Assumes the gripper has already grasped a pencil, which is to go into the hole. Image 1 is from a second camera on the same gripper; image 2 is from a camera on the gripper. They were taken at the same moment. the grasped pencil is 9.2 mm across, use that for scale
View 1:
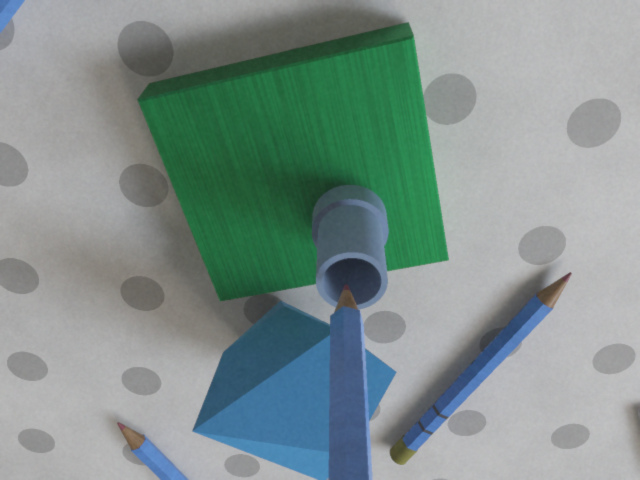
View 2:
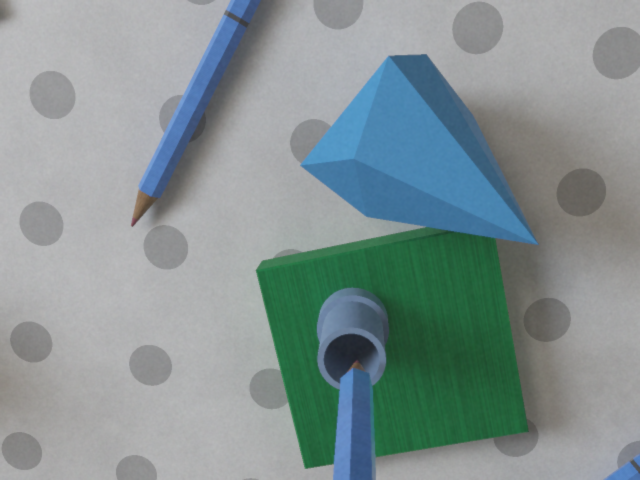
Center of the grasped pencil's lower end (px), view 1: x=346, y=285
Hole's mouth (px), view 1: x=351, y=282
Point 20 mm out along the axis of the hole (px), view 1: x=353, y=328
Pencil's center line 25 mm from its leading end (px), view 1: x=347, y=346
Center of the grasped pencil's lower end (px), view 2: x=357, y=362
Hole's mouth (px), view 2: x=351, y=360
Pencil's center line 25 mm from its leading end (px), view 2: x=356, y=400
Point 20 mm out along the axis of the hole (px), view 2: x=350, y=388
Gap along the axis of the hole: 1.6 mm
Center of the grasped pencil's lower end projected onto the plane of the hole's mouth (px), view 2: x=357, y=359
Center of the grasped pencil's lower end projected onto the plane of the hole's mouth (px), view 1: x=346, y=282
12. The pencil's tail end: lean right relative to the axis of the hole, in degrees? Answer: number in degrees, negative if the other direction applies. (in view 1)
0
